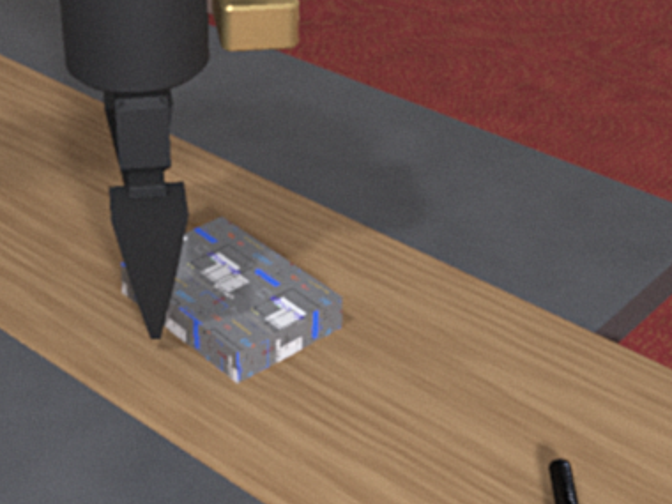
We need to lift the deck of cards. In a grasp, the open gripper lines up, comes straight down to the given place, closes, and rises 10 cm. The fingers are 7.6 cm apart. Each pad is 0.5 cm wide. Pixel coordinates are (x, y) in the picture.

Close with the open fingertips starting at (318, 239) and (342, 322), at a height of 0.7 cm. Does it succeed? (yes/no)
no
